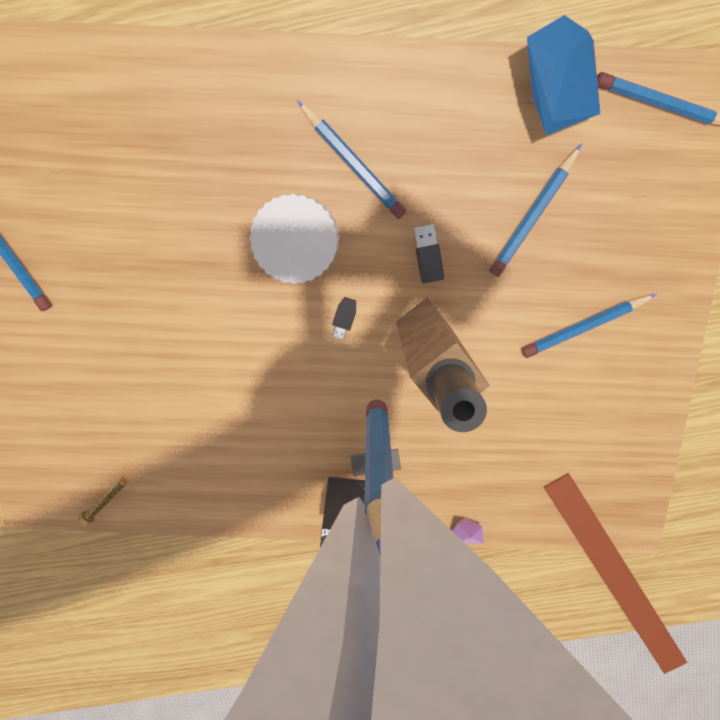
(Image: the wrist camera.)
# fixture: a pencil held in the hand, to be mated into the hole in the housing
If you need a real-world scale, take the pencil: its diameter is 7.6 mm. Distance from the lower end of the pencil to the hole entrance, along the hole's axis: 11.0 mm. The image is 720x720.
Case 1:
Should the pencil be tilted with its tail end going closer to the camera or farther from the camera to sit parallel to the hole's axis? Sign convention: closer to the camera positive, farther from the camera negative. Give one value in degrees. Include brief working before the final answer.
If it were straight, the pencil would be seen about 21° from end-on
It's seen about 20° from end-on
Its tail end leans 21 - 20 = 1° closer to the camera, so its leading end points farther from the camera
Final answer: -1
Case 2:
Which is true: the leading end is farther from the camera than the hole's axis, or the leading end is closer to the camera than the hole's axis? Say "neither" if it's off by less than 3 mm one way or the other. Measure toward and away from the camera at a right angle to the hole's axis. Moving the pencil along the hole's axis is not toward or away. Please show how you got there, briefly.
Leading end at (376, 408), hole at (463, 410)
Gap along the axis ≈ 11.0 mm
Pushed straight in, it lands at (376, 398)
Its miss has a component of 34.6 px closer to the camera
Scale that way ≈ 2.5 px/mm
Offset = 34.6 / 2.5 = 13.8 mm
Final answer: Closer
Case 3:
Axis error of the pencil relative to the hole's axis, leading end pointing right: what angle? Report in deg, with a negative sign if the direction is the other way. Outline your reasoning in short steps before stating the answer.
Leading end at (376, 408)
50 mm back along its center line: (378, 471)
If it were straight, that would be at (380, 474)
The difference has a component of 0.8 px left
At about 3.67 px/mm, that's 0.8 / 3.67 = 0.2 mm
Its tail end leans asin(0.2 / 50) = 0° that way
Final answer: 0
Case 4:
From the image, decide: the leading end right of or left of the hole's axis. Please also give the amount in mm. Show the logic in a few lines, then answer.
Leading end at (376, 408), hole at (463, 410)
Gap along the axis ≈ 11.0 mm
Pushed straight in, it lands at (376, 398)
Its miss has a component of 81.3 px left
Scale that way ≈ 2.67 px/mm
Offset = 81.3 / 2.67 = 30.4 mm
Final answer: 30.4 mm left
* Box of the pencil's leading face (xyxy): [368, 401, 384, 415]
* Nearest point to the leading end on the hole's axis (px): (468, 422)
